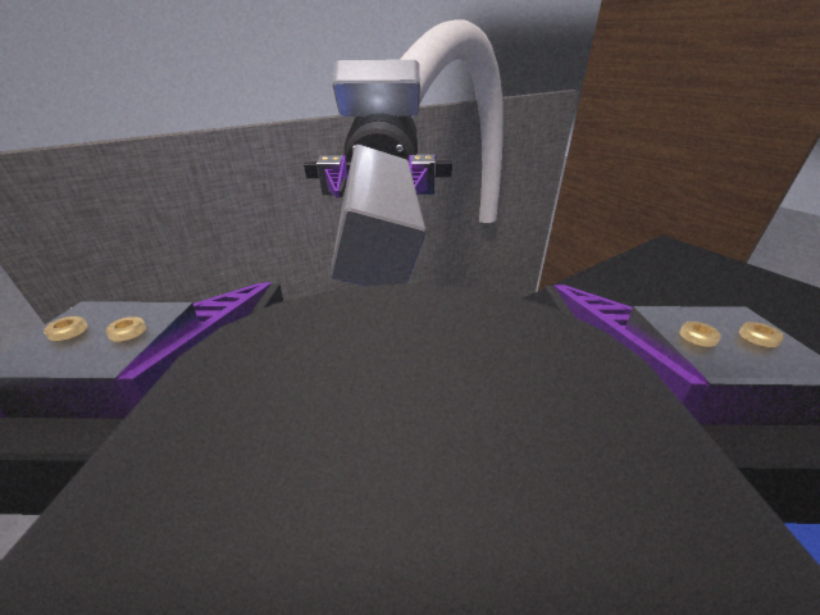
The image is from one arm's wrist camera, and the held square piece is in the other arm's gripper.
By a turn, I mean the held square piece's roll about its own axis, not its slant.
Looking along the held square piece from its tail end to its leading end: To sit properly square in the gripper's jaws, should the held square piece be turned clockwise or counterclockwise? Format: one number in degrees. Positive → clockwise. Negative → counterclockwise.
19
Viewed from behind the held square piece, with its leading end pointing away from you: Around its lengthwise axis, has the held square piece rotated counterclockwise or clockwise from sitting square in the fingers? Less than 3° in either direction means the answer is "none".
counterclockwise
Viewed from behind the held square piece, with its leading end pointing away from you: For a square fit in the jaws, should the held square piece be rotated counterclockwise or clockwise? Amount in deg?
clockwise, 19°
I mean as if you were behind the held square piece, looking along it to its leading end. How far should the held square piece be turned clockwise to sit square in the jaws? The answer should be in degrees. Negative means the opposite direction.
19
